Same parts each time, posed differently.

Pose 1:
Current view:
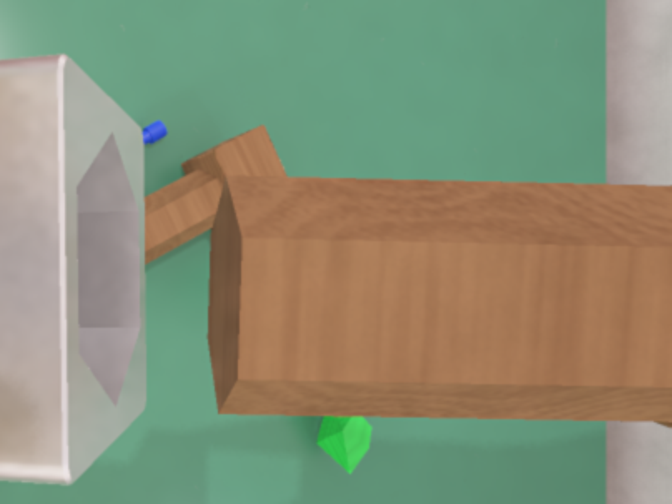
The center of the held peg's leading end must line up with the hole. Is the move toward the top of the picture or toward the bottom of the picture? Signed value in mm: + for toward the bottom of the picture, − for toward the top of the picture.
-3.5
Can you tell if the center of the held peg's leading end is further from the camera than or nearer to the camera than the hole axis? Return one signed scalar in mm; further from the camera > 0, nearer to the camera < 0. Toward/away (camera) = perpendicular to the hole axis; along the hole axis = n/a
11.2
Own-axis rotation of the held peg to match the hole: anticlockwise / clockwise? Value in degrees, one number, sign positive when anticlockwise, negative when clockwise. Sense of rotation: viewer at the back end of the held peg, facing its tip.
-3
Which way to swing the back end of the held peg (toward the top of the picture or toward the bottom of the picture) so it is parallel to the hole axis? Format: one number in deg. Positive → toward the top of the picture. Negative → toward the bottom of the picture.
2
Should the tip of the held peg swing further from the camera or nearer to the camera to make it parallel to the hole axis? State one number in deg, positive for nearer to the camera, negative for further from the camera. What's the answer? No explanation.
-14
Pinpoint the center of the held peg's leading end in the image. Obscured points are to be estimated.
(222, 296)

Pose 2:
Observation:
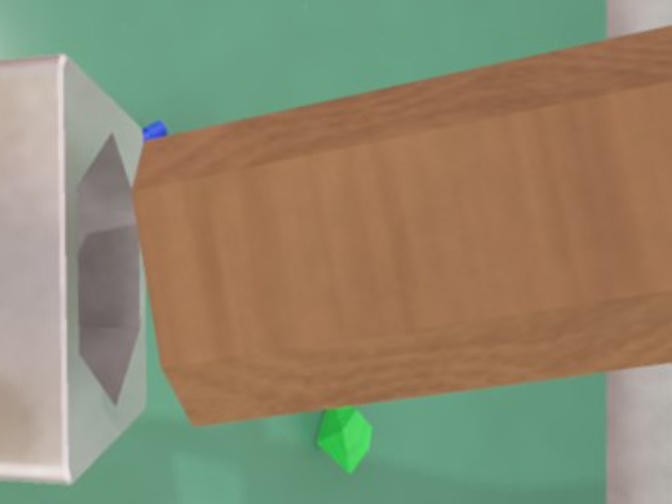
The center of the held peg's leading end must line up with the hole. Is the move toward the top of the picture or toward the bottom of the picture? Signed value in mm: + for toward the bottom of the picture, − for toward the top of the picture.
-1.5
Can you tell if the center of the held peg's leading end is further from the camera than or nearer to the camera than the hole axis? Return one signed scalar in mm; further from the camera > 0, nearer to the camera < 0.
-5.7
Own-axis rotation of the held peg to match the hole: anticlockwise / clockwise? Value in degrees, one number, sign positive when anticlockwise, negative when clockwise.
2
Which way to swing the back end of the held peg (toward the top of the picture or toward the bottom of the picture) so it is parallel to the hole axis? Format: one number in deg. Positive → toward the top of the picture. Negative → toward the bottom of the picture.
-9
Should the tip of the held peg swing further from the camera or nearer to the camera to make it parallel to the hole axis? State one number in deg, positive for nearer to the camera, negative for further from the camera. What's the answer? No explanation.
-2
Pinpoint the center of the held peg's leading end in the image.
(168, 281)

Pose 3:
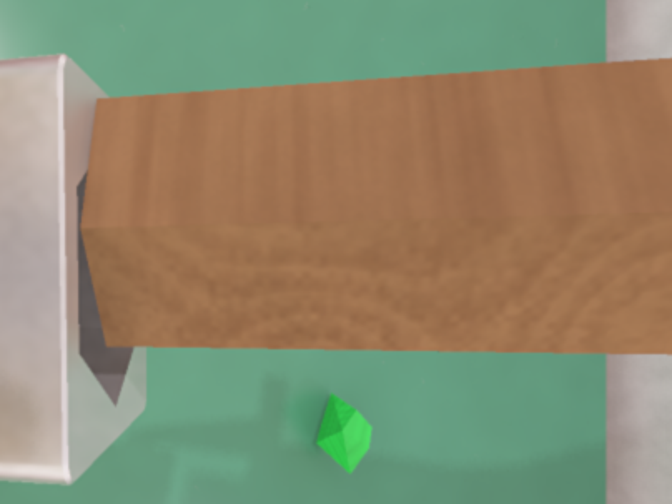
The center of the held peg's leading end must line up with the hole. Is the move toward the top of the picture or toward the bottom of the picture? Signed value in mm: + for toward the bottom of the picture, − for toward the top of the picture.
5.8
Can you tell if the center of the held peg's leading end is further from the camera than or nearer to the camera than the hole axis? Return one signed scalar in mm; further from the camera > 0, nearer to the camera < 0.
2.3
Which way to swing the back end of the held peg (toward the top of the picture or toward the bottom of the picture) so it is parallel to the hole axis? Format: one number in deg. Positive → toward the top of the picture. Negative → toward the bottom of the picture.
0
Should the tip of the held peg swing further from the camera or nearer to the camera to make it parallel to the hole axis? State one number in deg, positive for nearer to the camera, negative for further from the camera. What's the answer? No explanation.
0
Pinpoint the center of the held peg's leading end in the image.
(118, 222)

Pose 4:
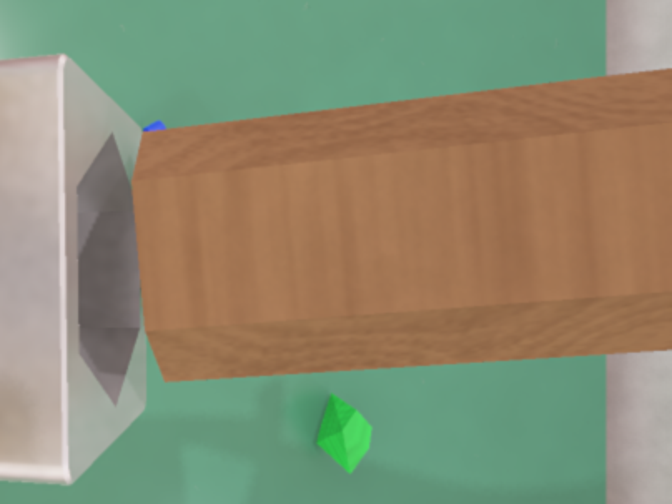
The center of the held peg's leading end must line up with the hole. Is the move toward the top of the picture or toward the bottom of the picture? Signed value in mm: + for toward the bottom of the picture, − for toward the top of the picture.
1.5
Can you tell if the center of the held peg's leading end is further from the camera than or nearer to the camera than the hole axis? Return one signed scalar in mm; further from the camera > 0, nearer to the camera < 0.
5.3
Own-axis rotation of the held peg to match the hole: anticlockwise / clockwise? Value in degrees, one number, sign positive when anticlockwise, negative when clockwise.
-1
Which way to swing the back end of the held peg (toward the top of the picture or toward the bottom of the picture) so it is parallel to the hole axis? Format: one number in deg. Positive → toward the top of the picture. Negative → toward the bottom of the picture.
-4
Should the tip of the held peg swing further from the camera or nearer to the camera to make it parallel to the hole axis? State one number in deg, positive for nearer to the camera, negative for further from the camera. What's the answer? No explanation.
-4
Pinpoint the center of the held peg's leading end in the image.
(153, 257)

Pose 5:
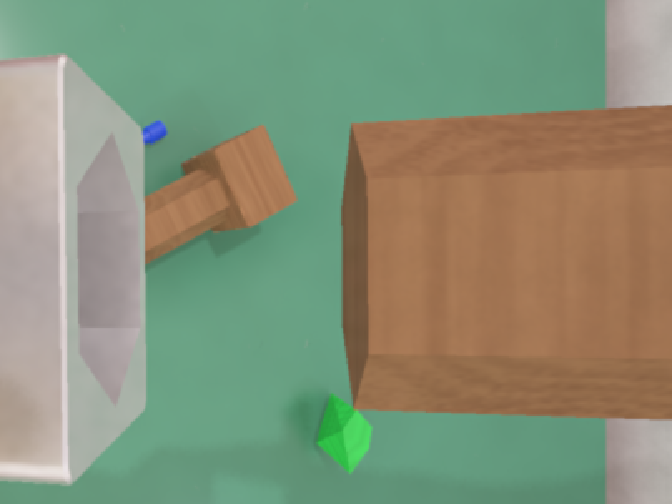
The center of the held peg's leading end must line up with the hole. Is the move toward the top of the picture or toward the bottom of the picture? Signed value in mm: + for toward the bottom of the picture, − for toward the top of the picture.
0.0
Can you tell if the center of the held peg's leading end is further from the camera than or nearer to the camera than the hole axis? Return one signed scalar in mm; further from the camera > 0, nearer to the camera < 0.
0.0
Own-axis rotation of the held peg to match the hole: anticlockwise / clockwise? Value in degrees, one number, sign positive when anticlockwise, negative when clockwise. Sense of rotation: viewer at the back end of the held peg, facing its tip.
0
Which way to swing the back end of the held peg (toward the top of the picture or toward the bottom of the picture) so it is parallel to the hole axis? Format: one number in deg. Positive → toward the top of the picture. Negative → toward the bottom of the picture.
0
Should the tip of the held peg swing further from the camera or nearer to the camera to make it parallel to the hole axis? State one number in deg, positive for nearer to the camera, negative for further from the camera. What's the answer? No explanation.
0
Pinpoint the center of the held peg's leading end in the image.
(352, 266)

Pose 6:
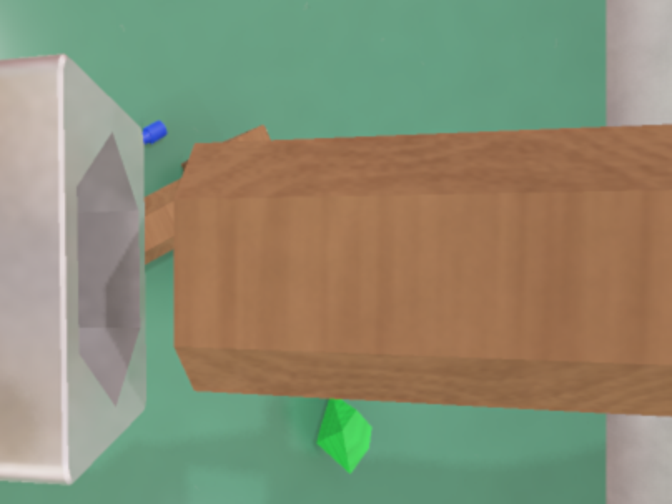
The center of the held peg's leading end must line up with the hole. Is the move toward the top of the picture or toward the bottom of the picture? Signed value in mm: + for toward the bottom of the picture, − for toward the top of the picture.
0.0
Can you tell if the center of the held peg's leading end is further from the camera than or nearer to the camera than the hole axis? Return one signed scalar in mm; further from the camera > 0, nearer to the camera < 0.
7.6
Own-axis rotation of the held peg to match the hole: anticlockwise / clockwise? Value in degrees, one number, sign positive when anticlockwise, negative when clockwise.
-2
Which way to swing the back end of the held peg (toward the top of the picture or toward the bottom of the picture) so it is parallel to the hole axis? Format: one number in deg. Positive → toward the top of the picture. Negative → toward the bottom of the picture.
1
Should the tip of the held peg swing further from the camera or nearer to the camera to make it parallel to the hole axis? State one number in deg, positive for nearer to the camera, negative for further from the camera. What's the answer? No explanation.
2
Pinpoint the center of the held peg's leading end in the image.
(194, 268)

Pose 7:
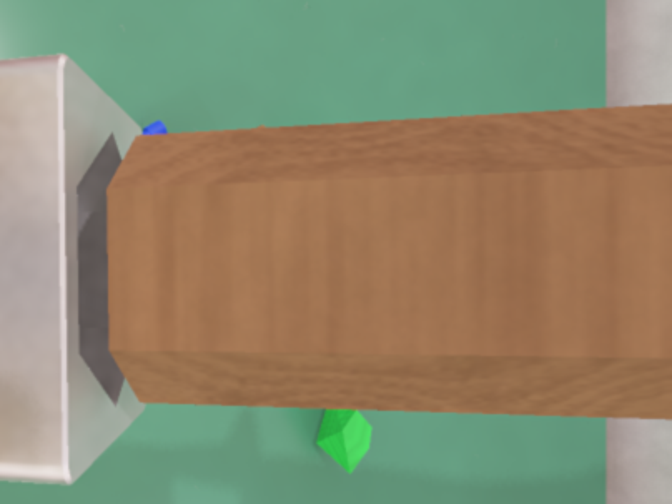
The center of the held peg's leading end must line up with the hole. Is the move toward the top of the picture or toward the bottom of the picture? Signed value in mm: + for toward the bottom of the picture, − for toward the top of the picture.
0.0
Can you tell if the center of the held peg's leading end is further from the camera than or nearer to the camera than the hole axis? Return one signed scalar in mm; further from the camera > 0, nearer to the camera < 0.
-0.2
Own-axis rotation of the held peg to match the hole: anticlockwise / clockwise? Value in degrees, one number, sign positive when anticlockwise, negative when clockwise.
0
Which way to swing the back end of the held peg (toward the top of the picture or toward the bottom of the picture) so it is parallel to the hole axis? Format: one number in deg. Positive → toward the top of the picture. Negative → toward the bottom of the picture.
0
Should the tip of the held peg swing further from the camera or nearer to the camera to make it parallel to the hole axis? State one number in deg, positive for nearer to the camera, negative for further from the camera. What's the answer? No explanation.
0
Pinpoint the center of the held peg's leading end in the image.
(137, 269)

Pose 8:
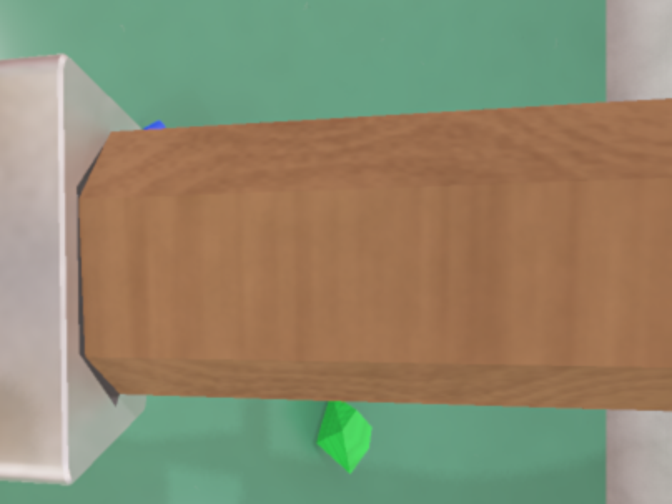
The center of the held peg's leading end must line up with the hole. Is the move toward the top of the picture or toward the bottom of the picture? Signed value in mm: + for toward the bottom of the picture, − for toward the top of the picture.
0.5
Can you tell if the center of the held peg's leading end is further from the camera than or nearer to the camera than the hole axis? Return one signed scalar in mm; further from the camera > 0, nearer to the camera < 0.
0.2
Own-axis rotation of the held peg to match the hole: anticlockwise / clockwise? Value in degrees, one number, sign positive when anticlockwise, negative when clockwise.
-6
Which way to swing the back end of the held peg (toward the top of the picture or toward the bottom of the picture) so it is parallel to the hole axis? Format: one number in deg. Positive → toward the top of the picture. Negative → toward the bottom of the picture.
0
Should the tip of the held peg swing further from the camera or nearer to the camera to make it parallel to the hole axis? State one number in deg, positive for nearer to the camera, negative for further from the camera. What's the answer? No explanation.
0
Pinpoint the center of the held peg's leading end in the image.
(115, 265)
